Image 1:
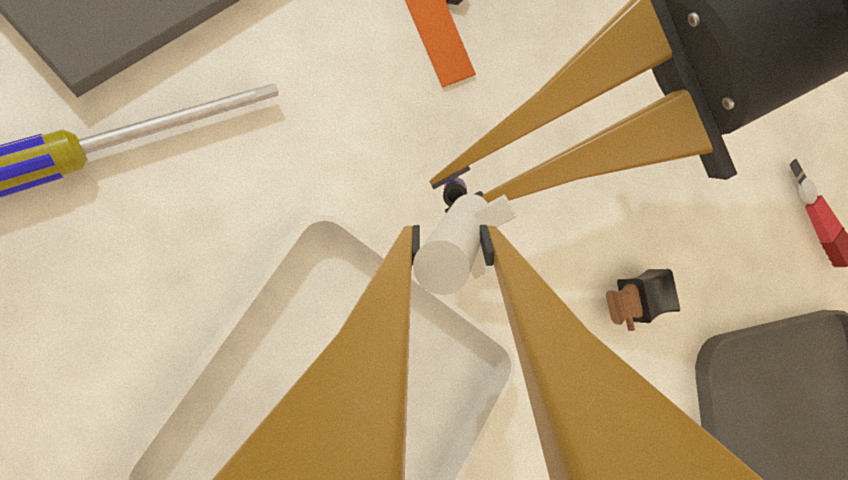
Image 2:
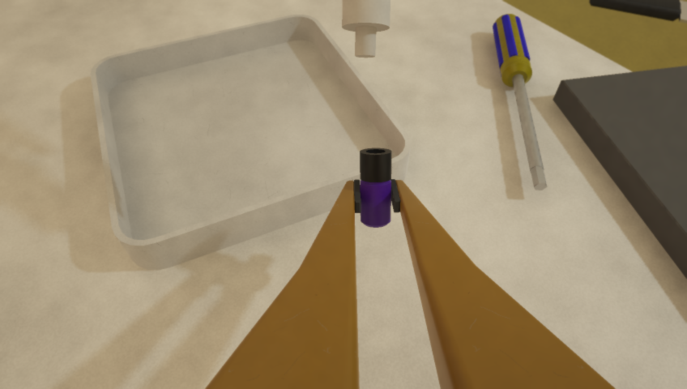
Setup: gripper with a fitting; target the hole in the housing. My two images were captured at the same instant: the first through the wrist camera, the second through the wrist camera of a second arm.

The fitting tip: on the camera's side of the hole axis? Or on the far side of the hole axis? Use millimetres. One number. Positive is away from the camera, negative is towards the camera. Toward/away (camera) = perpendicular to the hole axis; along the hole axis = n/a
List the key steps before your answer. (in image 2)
Tip at (365, 56), hole at (375, 151)
Gap along the axis ≈ 28.4 mm
Pushed straight in, it lands at (365, 155)
Its miss has a component of 3.9 px towards the camera
Scale that way ≈ 0.71 px/mm
Offset = 3.9 / 0.71 = 5.5 mm
Answer: -5.5
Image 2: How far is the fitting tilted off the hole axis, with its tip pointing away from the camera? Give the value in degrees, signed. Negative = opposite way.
-8
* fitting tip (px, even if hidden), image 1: (473, 209)
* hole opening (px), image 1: (455, 196)
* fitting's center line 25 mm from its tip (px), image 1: (464, 225)
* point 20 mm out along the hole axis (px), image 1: (455, 204)
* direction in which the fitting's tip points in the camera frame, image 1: [0.19, -0.25, 0.95]
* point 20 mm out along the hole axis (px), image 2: (375, 85)
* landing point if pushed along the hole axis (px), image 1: (471, 197)
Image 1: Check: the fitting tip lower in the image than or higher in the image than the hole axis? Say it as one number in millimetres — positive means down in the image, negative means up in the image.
0.4
